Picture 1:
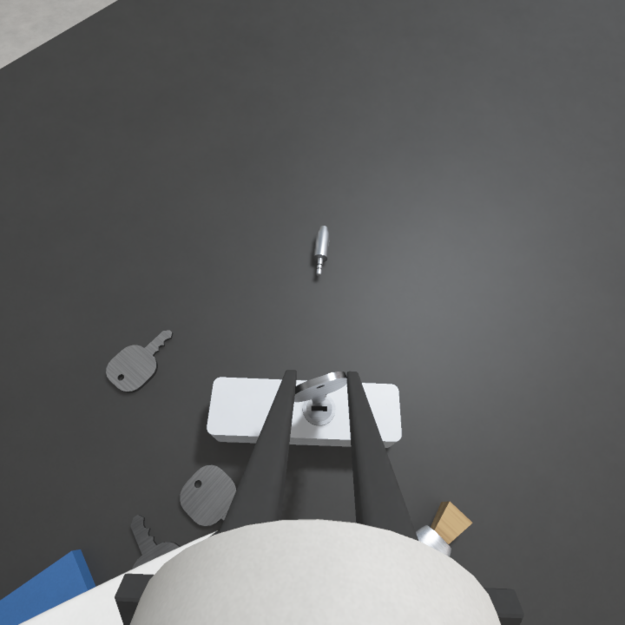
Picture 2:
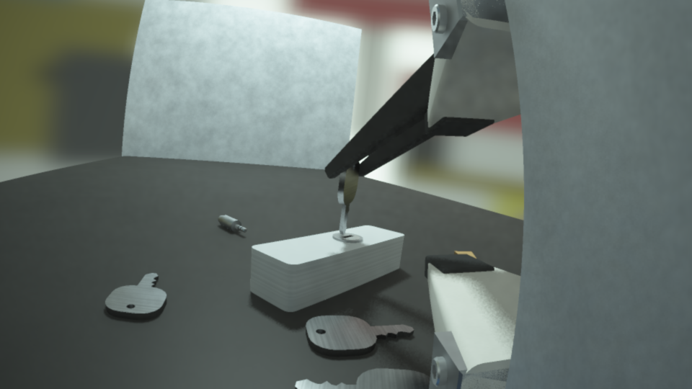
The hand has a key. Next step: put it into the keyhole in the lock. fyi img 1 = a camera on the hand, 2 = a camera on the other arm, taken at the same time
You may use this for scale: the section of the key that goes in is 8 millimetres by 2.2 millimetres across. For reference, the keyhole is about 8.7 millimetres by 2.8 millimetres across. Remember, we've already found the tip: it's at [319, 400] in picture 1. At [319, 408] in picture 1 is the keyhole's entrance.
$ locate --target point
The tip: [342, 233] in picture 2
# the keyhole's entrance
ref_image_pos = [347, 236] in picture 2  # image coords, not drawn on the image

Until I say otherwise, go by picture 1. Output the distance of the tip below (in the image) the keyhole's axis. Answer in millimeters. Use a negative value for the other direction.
-4.1
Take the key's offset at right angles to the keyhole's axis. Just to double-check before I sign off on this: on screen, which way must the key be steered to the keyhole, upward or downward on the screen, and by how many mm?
Downward, 4.1 mm
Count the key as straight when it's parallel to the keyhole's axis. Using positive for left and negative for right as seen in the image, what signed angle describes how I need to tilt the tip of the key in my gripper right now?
3°
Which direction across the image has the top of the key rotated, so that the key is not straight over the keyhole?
Left
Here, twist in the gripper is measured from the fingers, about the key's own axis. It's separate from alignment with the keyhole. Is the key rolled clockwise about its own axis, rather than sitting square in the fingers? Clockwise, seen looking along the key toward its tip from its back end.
no
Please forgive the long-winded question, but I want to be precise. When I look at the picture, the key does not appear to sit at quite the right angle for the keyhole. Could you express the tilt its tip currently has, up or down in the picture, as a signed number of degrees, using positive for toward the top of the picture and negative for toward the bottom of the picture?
+3°
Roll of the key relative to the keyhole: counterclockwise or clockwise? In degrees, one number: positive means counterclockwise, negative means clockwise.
20
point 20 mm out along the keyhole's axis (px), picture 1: [321, 399]
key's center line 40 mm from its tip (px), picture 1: [319, 383]
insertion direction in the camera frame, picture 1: [-0.04, 0.45, 0.89]
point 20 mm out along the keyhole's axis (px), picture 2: [351, 202]
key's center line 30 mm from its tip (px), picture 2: [348, 183]
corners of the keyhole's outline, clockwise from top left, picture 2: [341, 237], [350, 235], [354, 236], [345, 238]
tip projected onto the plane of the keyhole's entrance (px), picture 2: [342, 235]
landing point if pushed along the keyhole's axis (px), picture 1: [319, 401]
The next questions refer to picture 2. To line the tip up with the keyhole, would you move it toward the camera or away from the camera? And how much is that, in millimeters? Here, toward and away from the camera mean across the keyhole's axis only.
toward, 2.4 mm
